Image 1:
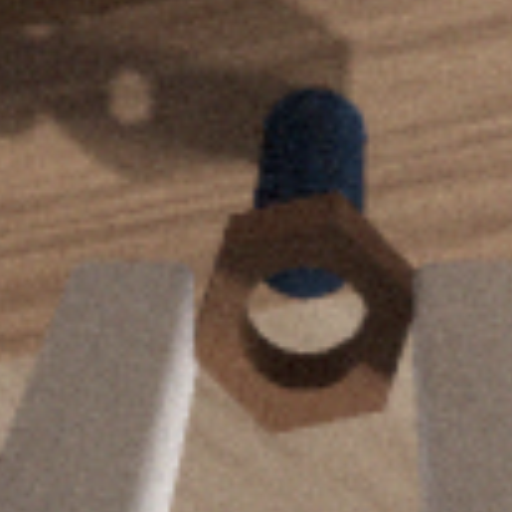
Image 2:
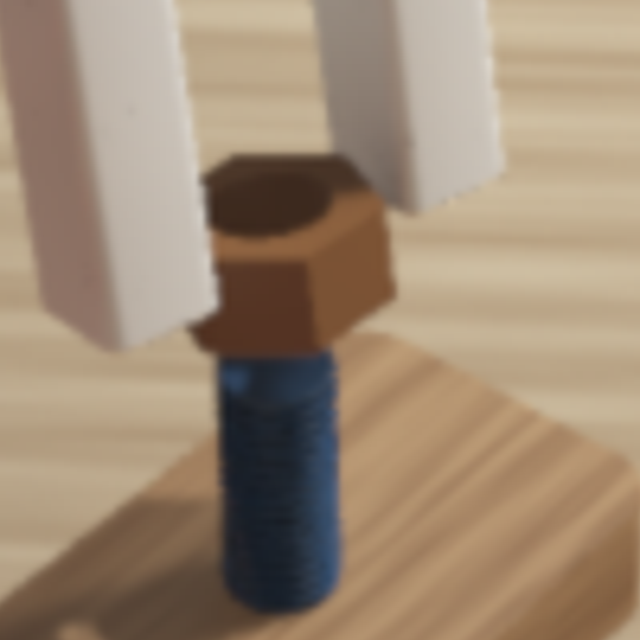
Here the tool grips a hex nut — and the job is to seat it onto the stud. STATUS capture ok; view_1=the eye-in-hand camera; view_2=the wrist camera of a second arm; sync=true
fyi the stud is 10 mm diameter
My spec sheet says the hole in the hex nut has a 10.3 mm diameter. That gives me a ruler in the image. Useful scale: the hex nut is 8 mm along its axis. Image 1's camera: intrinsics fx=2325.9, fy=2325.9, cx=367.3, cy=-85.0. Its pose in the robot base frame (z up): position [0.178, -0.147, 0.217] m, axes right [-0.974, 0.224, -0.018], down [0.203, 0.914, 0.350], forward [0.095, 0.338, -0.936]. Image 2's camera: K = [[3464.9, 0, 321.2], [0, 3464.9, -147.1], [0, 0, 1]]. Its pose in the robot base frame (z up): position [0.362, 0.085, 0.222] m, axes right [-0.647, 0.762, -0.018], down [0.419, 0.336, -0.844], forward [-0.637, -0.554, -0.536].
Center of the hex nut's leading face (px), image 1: (306, 293)
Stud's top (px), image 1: (304, 251)
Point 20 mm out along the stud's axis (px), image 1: (293, 378)
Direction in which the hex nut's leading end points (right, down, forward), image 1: [0.00, -0.17, 0.99]
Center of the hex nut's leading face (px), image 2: (281, 300)
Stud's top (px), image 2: (275, 361)
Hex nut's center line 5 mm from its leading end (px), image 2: (273, 244)
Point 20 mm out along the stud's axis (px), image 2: (268, 158)
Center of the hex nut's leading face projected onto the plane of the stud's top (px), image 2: (283, 362)
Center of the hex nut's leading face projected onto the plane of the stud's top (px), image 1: (309, 256)
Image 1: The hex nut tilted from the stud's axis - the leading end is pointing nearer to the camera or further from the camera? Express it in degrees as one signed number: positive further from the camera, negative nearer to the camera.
+11
